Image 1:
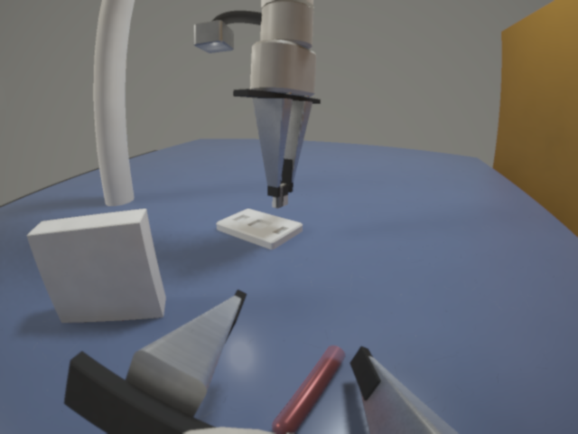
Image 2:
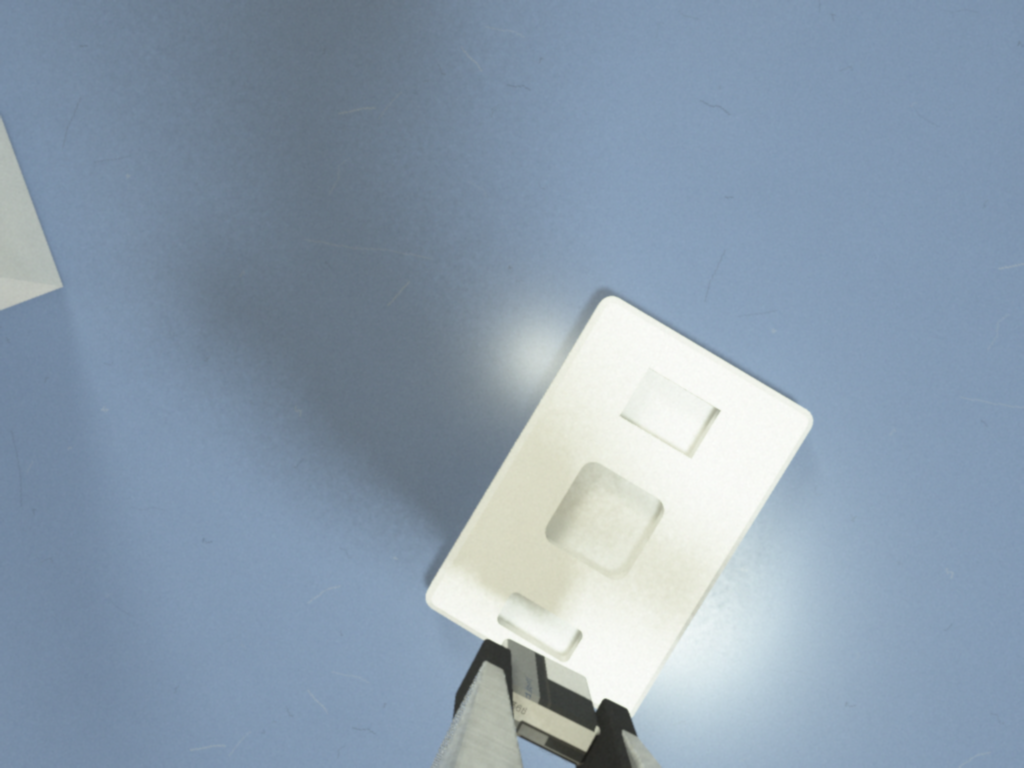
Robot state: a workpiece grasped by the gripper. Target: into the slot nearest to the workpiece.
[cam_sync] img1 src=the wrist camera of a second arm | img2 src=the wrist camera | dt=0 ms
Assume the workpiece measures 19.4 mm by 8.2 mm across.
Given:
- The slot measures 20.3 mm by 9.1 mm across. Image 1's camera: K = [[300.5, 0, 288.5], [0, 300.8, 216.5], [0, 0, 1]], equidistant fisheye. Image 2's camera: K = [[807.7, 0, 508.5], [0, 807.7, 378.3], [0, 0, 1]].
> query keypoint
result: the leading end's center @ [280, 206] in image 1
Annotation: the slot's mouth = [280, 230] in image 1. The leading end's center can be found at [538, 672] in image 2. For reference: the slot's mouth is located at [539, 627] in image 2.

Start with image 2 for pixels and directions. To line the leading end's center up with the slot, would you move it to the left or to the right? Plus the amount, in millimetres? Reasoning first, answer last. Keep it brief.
Leading end at [538, 672], slot at [539, 627]
Gap along the axis ≈ 28.3 mm
Pushed straight in, it lands at [538, 627]
Its miss has a component of 1.3 px to the left
Scale that way ≈ 4.14 px/mm
Offset = 1.3 / 4.14 = 0.3 mm
Answer: Right, 0.3 mm

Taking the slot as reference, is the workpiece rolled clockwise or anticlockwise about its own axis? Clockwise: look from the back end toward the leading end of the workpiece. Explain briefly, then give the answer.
Across its leading end, its midline runs from [500, 653] to [575, 691]
Matched to the slot, that would run from [501, 651] to [574, 693]
So it's rolled about 3° anticlockwise
Answer: Anticlockwise

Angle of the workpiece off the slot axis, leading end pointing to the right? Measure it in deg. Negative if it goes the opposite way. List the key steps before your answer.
Leading end at [538, 672]
20 mm back along its center line: [543, 719]
If it were straight, that would be at [537, 715]
The difference has a component of 6.1 px to the right
At about 5.5 px/mm, that's 6.1 / 5.5 = 1.1 mm
Its back end leans asin(1.1 / 20) = 3° that way, so its leading end points to the left
Answer: -3

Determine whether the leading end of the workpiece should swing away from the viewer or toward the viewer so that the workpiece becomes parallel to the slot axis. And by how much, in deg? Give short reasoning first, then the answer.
If it were straight, the workpiece would be seen about 21° from end-on
It's seen about 24° from end-on
Its back end leans 24 - 21 = 3° away from the viewer, so its leading end points toward the viewer
Answer: Away, 3°
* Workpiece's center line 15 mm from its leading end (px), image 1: [280, 192]
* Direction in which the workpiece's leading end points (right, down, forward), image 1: [-0.04, 0.94, 0.33]
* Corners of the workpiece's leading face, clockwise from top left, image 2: [507, 640], [582, 678], [568, 704], [493, 667]
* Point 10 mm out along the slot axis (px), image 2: [539, 641]
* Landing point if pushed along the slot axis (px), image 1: [280, 230]
